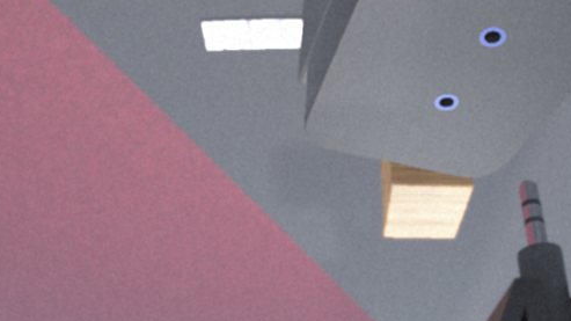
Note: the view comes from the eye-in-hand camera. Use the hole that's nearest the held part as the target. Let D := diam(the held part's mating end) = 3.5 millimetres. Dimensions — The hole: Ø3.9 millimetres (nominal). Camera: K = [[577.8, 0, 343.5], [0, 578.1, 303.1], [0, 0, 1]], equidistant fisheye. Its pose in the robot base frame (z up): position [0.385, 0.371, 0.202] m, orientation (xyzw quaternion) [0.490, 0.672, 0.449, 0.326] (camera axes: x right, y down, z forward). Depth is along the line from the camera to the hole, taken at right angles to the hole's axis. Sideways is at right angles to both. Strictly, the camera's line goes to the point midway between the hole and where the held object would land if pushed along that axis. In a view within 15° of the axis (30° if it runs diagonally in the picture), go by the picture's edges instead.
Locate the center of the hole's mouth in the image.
(492, 37)
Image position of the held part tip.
(527, 184)
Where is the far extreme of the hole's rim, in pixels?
(494, 43)
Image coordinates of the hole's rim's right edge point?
(501, 35)
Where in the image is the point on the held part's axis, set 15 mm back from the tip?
(540, 258)
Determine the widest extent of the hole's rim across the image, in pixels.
17
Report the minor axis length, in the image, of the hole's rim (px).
13
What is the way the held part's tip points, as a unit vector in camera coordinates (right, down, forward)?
[0.00, -0.92, 0.38]
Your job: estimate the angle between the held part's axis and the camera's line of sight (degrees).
57
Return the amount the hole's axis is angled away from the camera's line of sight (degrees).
42
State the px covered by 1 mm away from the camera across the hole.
3.2
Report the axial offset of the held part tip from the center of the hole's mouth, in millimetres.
42.0
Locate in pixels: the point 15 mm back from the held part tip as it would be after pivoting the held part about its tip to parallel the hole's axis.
(540, 258)
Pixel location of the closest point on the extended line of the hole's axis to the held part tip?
(526, 190)
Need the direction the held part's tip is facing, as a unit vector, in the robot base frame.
[0.00, 0.00, -1.00]
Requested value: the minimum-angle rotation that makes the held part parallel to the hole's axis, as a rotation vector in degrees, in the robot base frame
[0, 0, 0]
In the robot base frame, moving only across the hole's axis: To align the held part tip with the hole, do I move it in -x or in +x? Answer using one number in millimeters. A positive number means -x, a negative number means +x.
-1.9
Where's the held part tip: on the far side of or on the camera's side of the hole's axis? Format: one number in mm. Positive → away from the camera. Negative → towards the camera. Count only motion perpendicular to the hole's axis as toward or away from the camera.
-2.1
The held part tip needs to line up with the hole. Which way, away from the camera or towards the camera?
away
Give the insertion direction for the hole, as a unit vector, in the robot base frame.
[0.00, 0.00, -1.00]
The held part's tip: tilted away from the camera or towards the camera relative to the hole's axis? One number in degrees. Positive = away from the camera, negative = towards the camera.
0
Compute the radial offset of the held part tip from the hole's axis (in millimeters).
2.1
